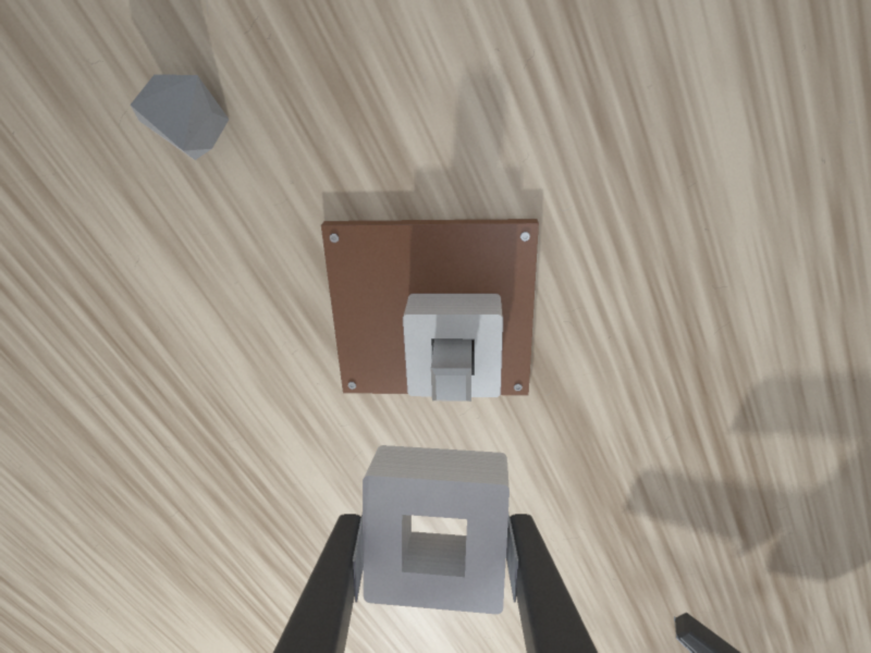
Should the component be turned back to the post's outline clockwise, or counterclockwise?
counterclockwise
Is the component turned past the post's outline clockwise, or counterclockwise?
clockwise
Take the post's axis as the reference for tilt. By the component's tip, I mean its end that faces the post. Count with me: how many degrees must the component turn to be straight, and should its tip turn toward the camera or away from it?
15.7 degrees, toward the camera.
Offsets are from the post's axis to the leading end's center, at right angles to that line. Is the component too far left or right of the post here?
left
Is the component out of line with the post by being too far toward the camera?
No
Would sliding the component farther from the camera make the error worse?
Yes
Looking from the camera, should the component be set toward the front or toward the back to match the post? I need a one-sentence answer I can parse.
It should be set toward the front.
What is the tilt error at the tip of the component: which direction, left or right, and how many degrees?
Right, 2.8°
